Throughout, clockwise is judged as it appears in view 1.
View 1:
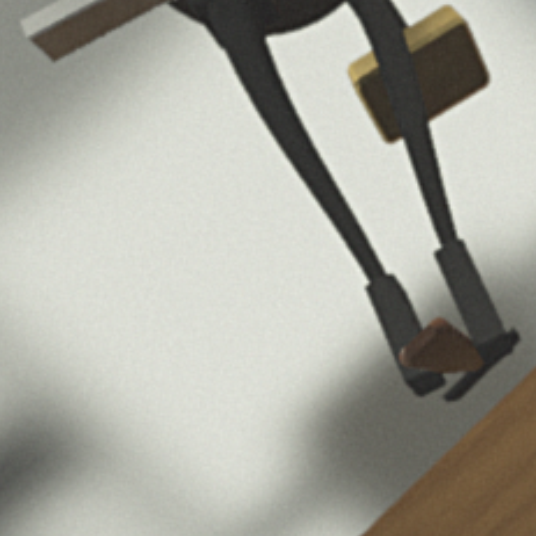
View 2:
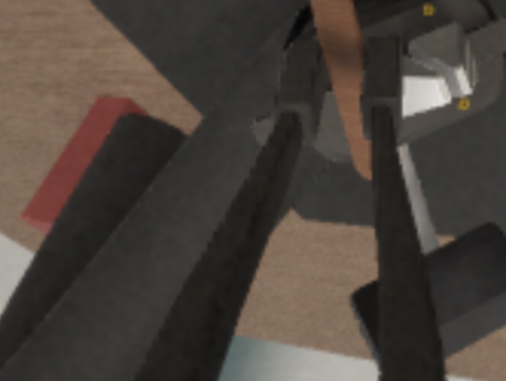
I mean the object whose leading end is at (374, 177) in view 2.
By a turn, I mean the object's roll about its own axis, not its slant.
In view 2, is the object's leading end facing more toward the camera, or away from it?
Away
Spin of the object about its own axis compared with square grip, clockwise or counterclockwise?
Counterclockwise
